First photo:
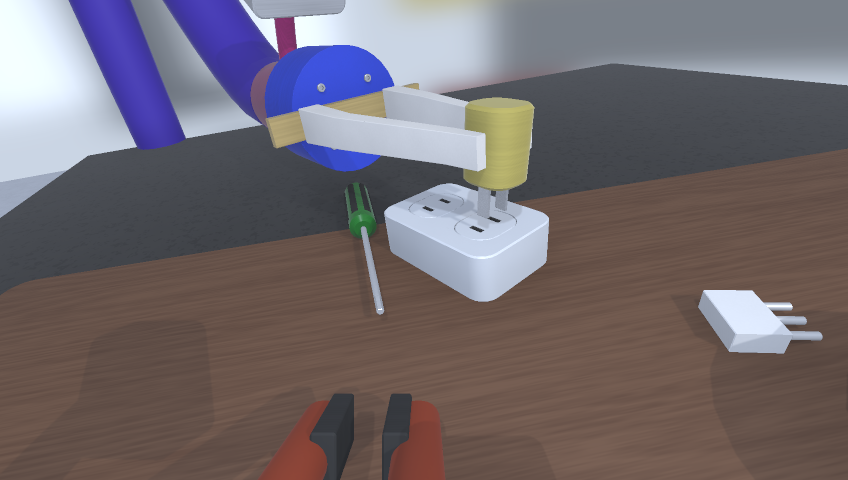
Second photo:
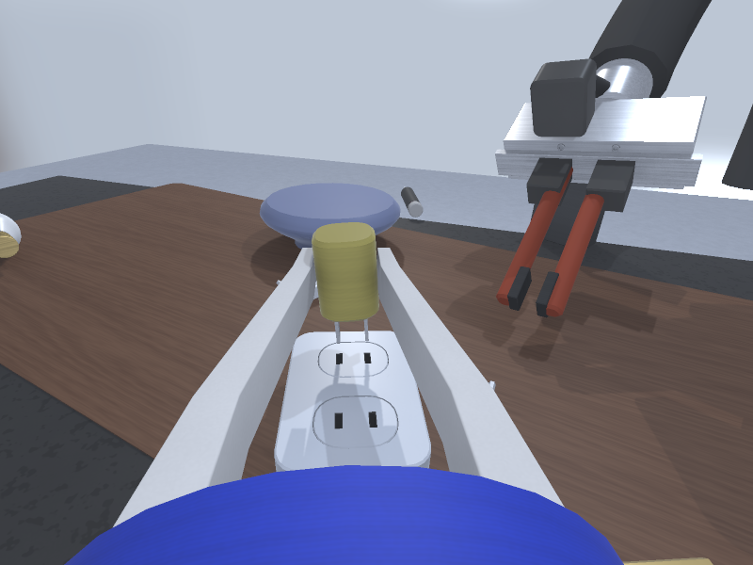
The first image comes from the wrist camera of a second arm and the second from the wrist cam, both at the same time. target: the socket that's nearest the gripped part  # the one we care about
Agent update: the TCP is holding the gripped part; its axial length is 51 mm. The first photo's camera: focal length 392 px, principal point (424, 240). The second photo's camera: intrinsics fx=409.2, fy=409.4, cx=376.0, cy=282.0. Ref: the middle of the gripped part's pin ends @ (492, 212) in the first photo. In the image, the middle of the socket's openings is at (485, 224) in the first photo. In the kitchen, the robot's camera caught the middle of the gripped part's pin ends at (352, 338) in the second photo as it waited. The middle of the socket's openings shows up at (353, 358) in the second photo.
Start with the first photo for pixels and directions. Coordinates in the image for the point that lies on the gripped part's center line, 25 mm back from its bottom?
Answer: (495, 162)
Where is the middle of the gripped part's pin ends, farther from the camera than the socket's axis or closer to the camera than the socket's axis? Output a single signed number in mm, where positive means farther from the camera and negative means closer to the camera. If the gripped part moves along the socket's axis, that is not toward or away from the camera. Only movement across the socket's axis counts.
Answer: -3
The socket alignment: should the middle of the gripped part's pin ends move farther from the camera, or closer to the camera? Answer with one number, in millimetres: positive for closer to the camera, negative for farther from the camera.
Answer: -3
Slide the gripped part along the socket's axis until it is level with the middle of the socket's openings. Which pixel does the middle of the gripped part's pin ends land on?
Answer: (492, 226)
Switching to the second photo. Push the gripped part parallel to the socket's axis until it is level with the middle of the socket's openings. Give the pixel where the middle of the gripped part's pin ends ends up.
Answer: (352, 352)
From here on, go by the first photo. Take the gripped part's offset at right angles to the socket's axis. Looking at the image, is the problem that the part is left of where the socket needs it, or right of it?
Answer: It's right of it.
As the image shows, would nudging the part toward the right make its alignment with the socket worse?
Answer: Yes
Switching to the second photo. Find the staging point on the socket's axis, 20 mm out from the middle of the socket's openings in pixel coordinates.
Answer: (353, 320)
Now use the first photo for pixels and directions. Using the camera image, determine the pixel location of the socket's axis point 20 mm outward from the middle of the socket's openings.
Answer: (484, 186)
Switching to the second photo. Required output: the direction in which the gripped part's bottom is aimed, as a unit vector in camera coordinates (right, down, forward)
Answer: [0.05, 0.90, 0.44]
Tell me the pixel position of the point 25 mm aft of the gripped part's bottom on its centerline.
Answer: (348, 289)
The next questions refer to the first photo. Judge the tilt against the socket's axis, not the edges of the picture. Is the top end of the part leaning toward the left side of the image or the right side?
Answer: Right side
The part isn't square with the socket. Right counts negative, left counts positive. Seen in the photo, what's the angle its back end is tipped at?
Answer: -4°
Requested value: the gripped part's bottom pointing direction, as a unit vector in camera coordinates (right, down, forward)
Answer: [0.02, 0.88, 0.48]
